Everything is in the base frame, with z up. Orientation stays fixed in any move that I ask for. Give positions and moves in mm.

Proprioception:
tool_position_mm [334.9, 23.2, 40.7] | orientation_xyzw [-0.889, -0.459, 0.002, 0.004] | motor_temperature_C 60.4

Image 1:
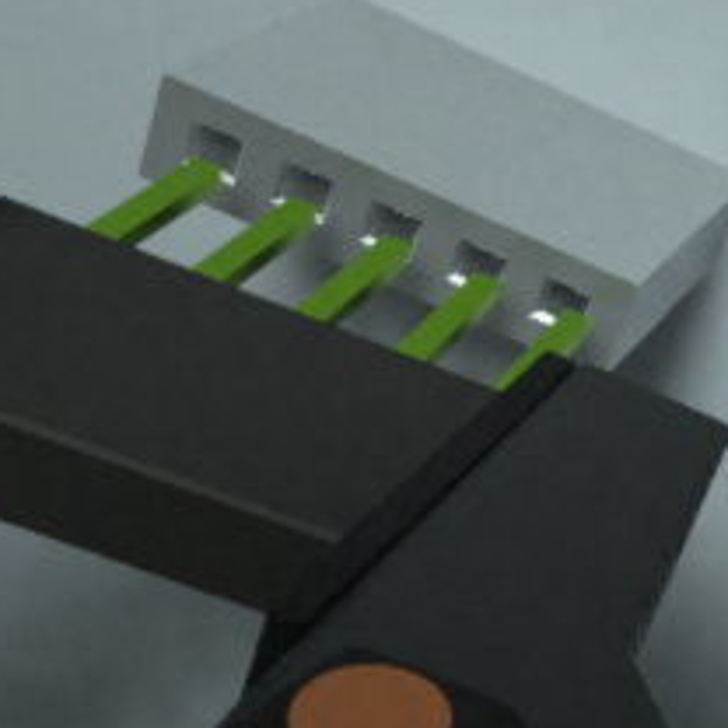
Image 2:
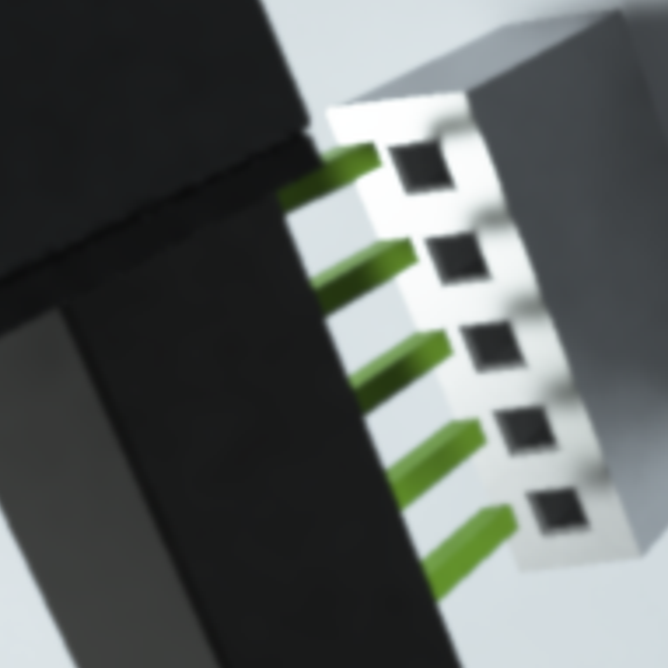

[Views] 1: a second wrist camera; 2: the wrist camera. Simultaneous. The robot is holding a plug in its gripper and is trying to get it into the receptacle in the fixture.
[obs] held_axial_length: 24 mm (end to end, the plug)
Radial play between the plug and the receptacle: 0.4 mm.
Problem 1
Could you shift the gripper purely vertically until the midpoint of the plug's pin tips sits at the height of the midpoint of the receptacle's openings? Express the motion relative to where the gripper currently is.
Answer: [0.0, 0.0, -2.7]

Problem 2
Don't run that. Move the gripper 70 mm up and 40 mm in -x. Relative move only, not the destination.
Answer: [-40.0, 0.0, 70.0]
